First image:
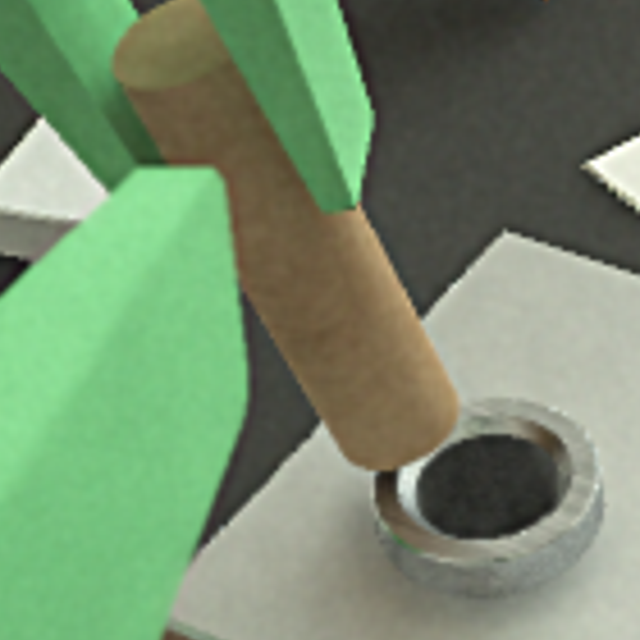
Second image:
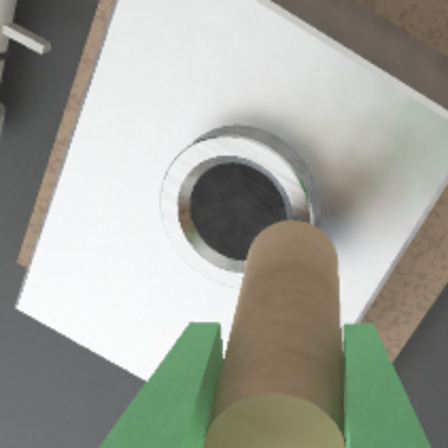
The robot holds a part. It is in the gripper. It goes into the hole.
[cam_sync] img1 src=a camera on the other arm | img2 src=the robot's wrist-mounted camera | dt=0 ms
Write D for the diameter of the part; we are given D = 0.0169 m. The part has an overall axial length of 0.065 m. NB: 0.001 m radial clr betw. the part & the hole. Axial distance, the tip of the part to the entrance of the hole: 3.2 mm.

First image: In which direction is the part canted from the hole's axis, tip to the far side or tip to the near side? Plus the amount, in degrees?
0.4° to the far side
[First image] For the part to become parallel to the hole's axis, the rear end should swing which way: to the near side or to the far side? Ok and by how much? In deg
0.4° to the far side
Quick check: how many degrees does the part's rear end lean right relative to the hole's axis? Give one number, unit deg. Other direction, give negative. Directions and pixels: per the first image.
-12.8
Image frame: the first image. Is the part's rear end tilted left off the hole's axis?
Yes
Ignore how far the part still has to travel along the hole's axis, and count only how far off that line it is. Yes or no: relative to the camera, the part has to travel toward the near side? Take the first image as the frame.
Yes
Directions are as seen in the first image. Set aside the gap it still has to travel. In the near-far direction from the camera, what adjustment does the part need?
Move it nearer the camera.
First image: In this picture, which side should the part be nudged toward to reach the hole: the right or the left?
It should be nudged toward the right.
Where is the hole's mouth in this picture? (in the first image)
(485, 476)
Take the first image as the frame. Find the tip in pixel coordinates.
(398, 420)
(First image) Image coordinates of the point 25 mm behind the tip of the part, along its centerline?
(325, 289)
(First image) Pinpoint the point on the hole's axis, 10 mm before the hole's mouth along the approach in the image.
(476, 421)
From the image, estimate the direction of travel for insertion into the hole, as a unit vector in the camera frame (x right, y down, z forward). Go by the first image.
[0.02, 0.73, 0.69]
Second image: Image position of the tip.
(292, 265)
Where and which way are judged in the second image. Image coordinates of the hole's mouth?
(234, 216)
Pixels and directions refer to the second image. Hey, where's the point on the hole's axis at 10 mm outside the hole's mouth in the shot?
(217, 236)
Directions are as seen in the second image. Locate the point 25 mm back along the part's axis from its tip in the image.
(287, 319)
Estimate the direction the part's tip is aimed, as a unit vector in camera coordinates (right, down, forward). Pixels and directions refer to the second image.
[-0.01, -0.49, 0.87]
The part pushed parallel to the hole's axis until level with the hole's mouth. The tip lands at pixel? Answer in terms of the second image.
(297, 258)
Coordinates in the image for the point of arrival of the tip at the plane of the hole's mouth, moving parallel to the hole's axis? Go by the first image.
(402, 438)
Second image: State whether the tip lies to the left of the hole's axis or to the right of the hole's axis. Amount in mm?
11.7 mm right
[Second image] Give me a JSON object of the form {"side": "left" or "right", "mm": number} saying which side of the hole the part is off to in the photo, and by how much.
{"side": "right", "mm": 11.7}
